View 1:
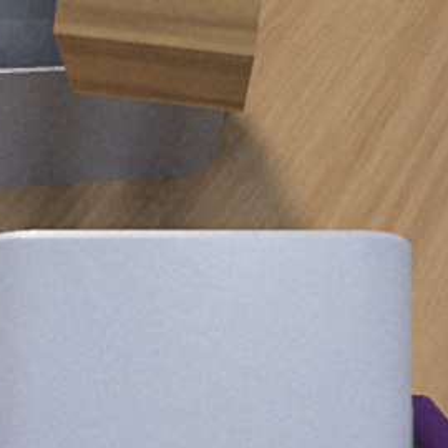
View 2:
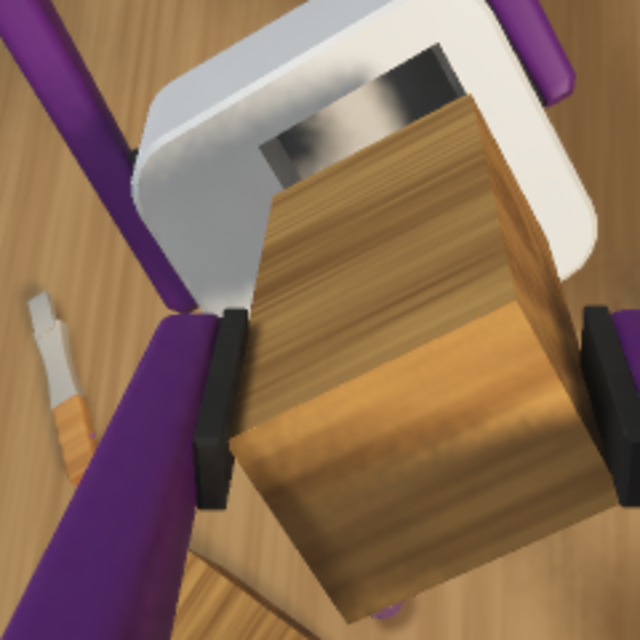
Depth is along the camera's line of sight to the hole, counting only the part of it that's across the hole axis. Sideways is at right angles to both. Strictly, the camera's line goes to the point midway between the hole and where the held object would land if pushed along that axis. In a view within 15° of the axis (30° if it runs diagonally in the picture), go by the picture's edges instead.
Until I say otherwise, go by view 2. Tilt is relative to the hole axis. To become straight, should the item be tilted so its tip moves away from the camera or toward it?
It should be tilted so its tip moves away from the camera.
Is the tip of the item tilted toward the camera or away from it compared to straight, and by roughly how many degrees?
Toward the camera, 2.0°
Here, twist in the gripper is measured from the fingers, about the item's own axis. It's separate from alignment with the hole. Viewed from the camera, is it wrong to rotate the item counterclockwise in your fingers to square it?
Yes
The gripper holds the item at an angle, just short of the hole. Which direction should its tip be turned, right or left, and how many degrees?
Left, 6.9 degrees
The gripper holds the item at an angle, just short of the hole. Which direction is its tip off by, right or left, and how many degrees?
Right, 6.9 degrees
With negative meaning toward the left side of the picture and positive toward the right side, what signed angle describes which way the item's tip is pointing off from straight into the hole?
+6.9°
